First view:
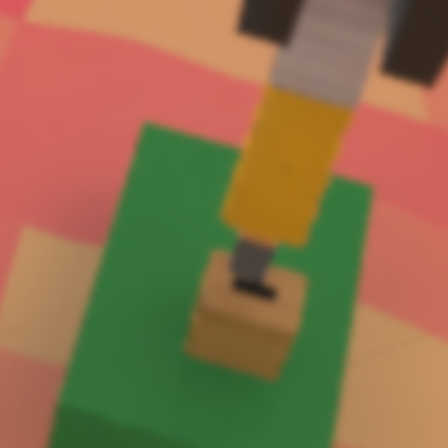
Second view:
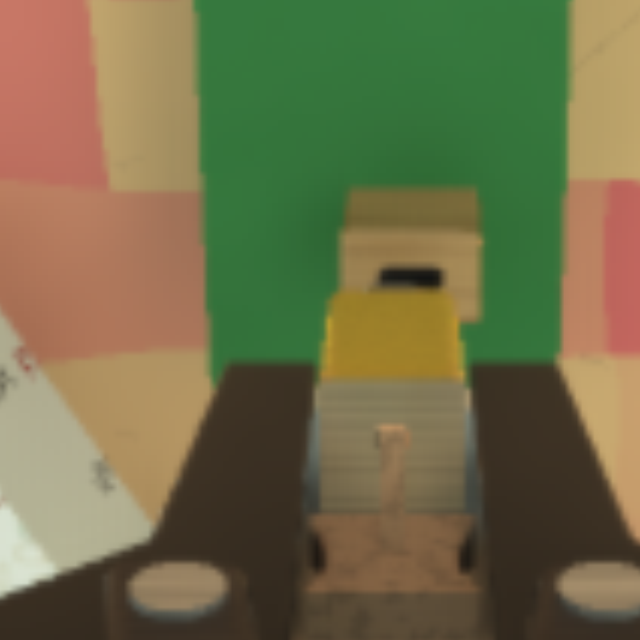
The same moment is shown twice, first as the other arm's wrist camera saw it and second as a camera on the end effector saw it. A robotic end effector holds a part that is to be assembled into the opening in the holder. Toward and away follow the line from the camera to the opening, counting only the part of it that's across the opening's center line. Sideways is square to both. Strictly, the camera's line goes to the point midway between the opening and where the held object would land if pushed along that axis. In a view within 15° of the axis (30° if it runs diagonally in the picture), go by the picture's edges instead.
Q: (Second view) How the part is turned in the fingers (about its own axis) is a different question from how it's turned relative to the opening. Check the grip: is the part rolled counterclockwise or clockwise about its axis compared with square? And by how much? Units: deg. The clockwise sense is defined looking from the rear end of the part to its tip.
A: Hard to tell from this view: probably between 7.0° clockwise and 22.0° counterclockwise. A closer look or another angle would help.
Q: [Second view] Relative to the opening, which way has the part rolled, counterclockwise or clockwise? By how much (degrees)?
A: Unclear from this view: somewhere between 10.0° clockwise and 18.0° counterclockwise. I'd look again from closer, or from another side.
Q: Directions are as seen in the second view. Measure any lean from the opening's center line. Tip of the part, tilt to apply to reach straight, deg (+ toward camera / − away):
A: 8.0°
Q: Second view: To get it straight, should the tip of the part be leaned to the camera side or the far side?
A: Lean it 8.0° to the camera side.
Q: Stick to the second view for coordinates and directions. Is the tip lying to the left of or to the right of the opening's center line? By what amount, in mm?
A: 1.7 mm left
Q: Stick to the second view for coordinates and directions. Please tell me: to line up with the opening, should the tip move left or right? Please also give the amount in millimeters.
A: 1.7 mm right
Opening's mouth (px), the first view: (254, 288)
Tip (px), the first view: (245, 273)
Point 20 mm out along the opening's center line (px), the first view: (287, 198)
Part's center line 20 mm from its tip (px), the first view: (284, 166)
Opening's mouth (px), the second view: (411, 279)
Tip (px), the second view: (392, 292)
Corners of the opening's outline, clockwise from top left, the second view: (380, 268), (442, 268), (442, 289), (380, 289)
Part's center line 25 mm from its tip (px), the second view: (392, 375)
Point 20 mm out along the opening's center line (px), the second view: (409, 371)
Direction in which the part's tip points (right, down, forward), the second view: [0.00, -0.22, 0.98]
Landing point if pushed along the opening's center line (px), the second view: (393, 280)
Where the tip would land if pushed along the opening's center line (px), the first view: (241, 285)
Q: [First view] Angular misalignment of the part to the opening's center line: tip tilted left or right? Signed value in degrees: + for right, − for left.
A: -0.2
